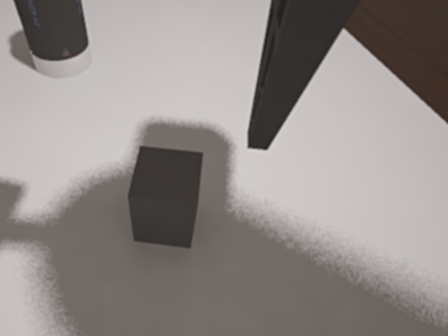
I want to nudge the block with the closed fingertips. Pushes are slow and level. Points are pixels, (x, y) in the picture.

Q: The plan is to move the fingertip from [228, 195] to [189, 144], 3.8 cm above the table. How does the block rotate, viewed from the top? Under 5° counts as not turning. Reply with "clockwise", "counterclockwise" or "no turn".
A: counterclockwise
